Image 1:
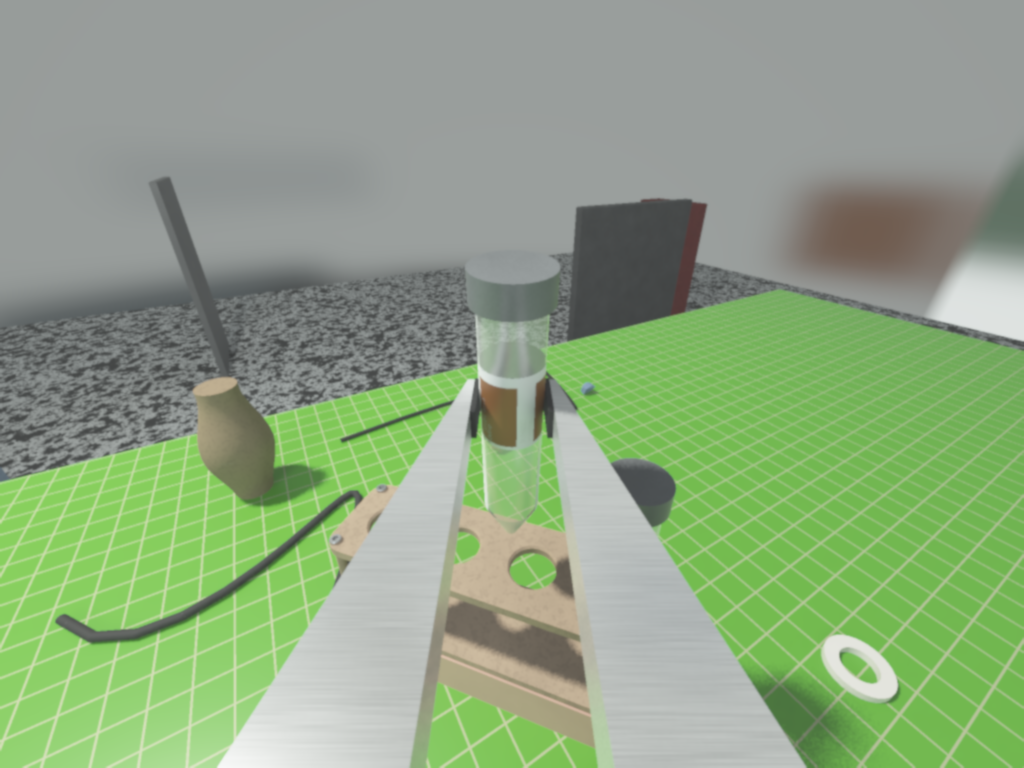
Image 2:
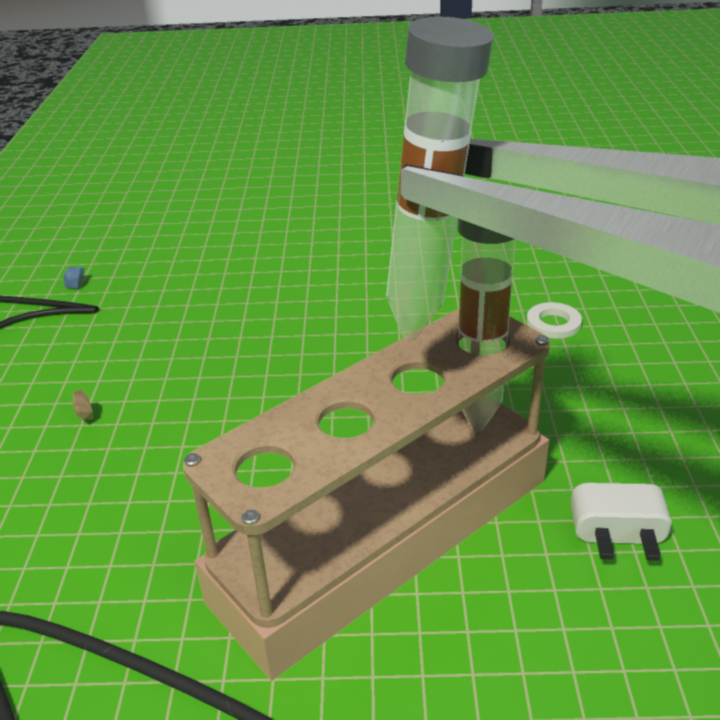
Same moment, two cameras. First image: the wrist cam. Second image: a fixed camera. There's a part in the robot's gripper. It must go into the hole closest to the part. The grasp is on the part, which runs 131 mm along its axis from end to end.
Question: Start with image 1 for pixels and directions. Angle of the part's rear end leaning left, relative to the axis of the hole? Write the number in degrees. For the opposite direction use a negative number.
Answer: 0
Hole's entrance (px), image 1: [533, 566]
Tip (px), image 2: [409, 336]
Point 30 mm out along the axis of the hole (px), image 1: [534, 525]
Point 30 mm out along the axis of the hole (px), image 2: [418, 322]
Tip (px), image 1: [511, 528]
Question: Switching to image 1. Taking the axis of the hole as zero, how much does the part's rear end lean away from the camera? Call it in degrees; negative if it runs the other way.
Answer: -7
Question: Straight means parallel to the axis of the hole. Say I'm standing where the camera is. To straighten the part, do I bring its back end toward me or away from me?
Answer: Away
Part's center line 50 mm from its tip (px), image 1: [511, 455]
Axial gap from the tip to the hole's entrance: 29.9 mm
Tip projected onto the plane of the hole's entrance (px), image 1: [511, 569]
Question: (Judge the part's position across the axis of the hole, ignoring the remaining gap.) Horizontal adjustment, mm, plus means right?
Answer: 11.3 mm
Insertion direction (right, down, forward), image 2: [0.04, 0.80, 0.60]
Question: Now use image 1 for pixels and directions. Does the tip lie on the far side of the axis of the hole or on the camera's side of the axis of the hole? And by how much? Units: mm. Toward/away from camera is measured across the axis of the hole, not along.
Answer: Camera's side, 2.0 mm
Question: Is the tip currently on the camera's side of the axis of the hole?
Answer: Yes
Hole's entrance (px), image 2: [418, 376]
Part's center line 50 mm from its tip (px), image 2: [422, 238]
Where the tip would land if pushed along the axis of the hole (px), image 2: [409, 390]
